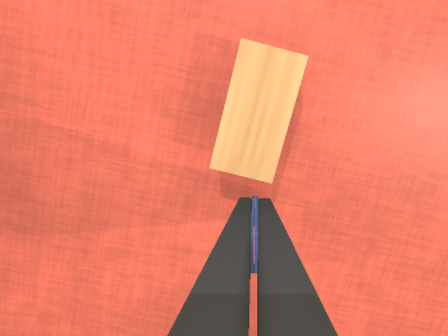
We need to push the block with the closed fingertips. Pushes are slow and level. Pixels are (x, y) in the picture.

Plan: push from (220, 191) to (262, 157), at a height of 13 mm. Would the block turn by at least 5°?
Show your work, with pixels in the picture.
In the picture, it goes mostly right.
The center of mass is at (257, 108).
The push's line passes below the center of mass.
Pushing right, below the center of mass, turns it counterclockwise.
Answer: Yes
